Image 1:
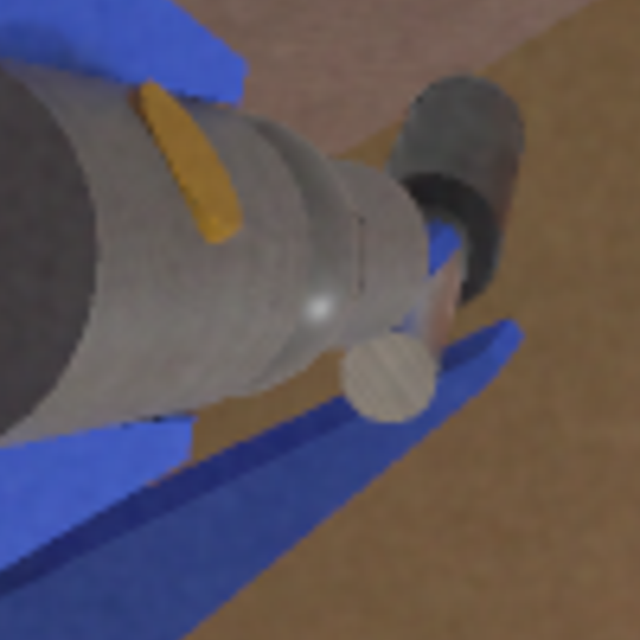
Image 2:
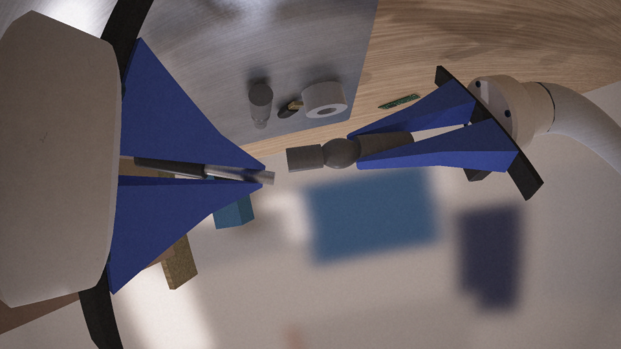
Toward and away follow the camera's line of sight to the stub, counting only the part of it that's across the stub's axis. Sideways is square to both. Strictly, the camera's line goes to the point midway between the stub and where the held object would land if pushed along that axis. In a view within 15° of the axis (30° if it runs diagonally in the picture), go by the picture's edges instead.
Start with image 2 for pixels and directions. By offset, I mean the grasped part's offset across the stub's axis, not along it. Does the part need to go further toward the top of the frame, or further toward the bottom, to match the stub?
Further toward the bottom

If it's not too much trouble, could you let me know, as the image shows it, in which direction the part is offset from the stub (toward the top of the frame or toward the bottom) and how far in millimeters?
Toward the top of the frame, 12 mm

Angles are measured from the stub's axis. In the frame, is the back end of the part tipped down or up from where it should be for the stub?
up

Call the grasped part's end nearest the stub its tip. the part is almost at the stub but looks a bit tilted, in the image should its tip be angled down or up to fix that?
its tip should be angled up.

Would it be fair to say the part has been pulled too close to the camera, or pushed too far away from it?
pushed
